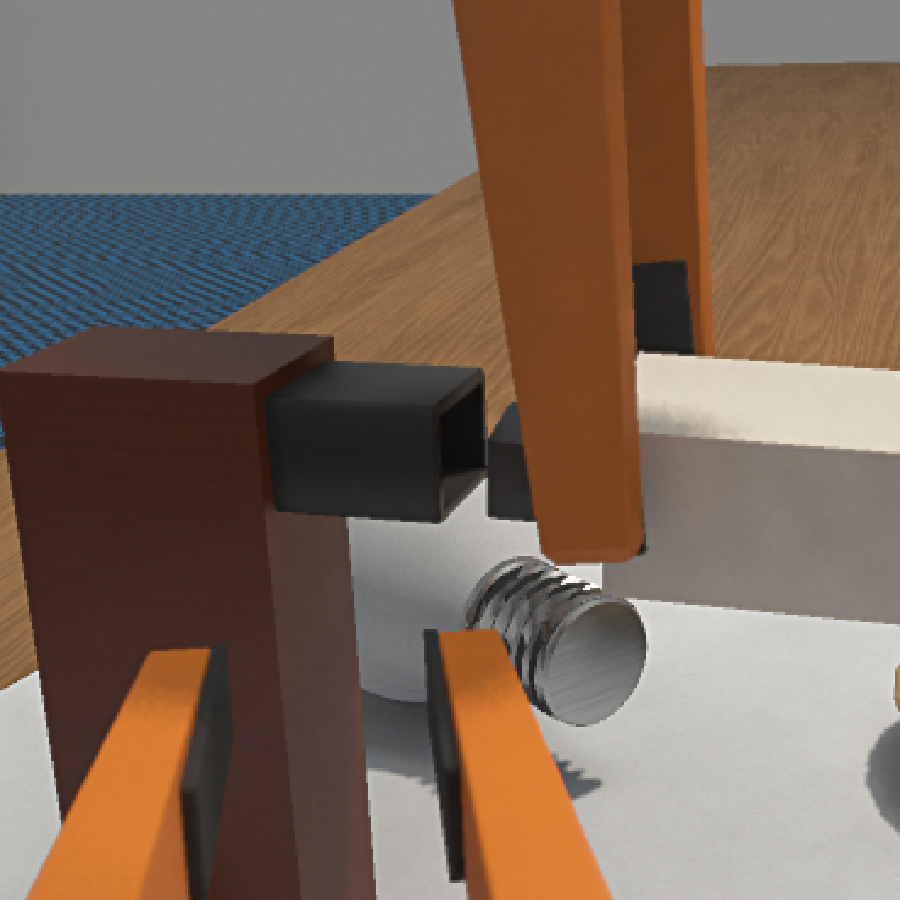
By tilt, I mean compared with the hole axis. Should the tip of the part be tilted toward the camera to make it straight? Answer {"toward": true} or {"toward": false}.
{"toward": false}

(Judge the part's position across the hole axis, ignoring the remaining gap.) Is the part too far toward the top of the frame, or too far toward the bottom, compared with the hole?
Too far toward the bottom

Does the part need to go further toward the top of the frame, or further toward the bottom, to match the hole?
Further toward the top

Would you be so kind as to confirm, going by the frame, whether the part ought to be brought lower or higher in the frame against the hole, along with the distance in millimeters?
Higher, 2 mm

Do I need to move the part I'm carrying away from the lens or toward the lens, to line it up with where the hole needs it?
I need to move it toward the lens.
